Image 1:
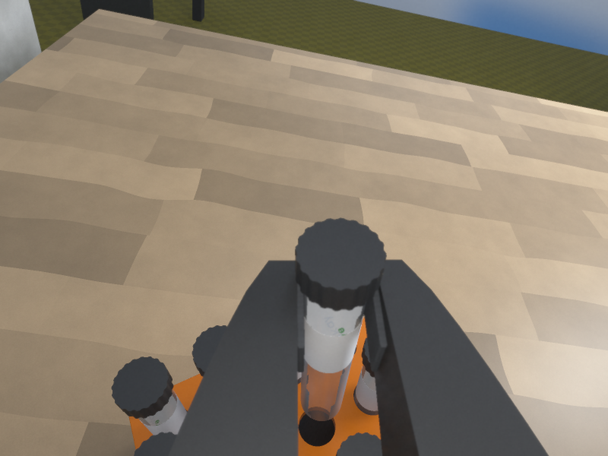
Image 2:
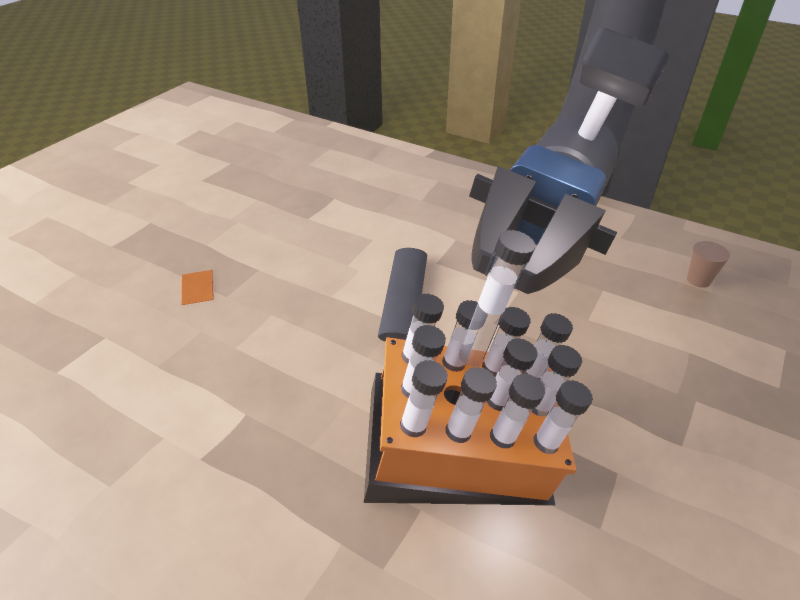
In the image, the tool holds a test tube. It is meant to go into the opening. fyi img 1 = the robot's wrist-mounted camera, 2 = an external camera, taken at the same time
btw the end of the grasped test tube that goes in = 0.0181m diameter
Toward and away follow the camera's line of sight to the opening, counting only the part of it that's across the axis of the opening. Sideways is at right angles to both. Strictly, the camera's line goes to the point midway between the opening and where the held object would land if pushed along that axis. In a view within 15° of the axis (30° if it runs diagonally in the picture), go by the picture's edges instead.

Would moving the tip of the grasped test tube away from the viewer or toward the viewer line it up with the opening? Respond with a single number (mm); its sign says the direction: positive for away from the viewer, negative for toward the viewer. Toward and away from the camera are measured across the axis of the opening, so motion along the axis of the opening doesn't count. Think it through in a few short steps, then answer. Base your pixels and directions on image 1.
Image 1: tip at [321, 400], opening at [316, 426]
Image 2: tip at [470, 357], opening at [455, 395]
Let g be the gap along the axis, d the offset away from image 1's camera, and s the offset to the right in image 1
s ≈ 0.4 mm
In image 1 it looks 10.5 mm out along the axis: 0.27 g + 0.96 d = 10.5
In image 2 it looks 28.8 mm out along the axis: 0.66 g - 0.72 d + 0.21 s = 28.8
Solving: g = 42.4 mm, d = -1.0 mm
=> 1.0
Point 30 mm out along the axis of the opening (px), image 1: [319, 406]
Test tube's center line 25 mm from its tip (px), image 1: [323, 378]
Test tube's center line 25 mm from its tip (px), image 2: [480, 334]
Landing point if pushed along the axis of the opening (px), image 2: [456, 394]
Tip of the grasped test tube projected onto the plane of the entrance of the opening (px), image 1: [317, 428]

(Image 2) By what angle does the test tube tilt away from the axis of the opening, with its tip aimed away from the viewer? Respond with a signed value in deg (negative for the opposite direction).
0
